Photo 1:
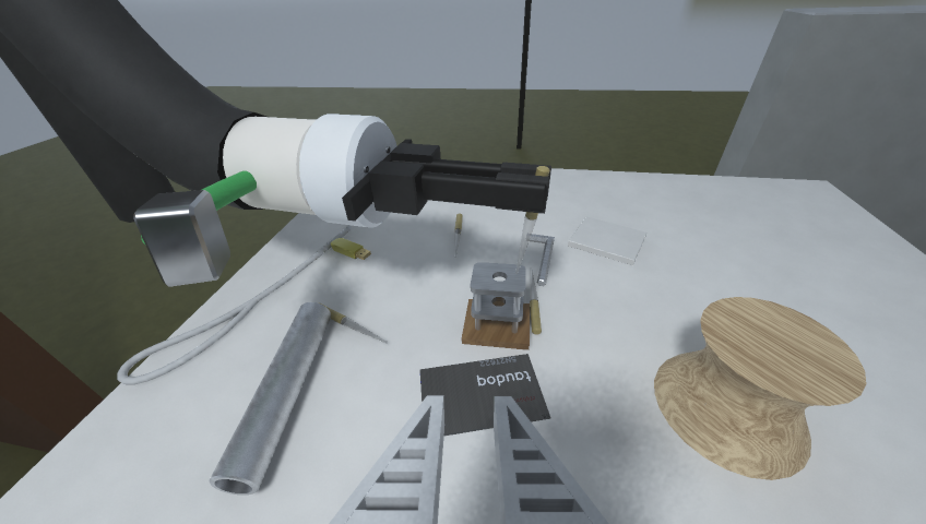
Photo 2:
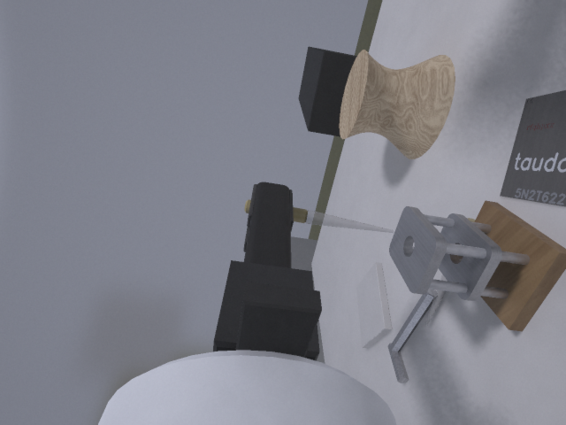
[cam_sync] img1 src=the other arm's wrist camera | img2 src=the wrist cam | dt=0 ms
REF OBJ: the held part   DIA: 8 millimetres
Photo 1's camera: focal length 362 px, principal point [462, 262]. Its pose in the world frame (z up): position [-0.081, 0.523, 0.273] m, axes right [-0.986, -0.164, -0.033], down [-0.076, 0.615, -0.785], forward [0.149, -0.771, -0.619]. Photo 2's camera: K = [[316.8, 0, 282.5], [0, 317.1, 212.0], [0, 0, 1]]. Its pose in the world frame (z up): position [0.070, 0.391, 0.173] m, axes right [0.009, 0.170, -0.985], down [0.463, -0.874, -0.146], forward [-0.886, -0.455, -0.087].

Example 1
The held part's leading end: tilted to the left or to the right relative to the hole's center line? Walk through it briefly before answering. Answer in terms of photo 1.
Leading end at [516, 273]
50 mm back along its center line: [531, 216]
If it were straight, that would be at [520, 216]
The difference has a component of 10.6 px to the right
At about 1.52 px/mm, that's 10.6 / 1.52 = 7.0 mm
Its rear end leans asin(7.0 / 50) = 8° that way, so its leading end points to the left
=> left

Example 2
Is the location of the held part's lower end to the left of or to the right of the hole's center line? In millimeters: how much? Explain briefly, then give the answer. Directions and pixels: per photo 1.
Leading end at [516, 273], hole at [499, 276]
Gap along the axis ≈ 4.6 mm
Pushed straight in, it lands at [516, 278]
Its miss has a component of 16.4 px to the right
Scale that way ≈ 1.32 px/mm
Offset = 16.4 / 1.32 = 12.4 mm
=> right, 12.4 mm

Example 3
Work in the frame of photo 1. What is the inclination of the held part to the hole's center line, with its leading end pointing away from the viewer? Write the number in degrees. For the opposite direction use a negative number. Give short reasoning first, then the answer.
If it were straight, the held part would be seen about 50° from end-on
It's seen about 53° from end-on
Its rear end leans 53 - 50 = 3° away from the viewer, so its leading end points toward the viewer
=> -3
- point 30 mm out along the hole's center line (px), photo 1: [501, 244]
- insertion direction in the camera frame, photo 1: [0.03, 0.78, 0.62]
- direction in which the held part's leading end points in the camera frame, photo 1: [-0.11, 0.79, 0.60]
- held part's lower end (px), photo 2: [393, 231]
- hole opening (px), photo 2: [408, 246]
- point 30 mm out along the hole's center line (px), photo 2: [353, 238]
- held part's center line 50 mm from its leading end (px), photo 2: [304, 216]
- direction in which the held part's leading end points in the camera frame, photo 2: [0.98, 0.17, -0.06]
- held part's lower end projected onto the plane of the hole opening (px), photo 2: [401, 232]

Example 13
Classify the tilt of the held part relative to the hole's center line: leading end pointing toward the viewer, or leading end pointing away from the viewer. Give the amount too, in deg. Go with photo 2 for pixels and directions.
toward, 8 degrees

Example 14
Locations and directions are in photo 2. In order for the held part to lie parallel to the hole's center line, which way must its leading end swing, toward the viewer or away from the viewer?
away
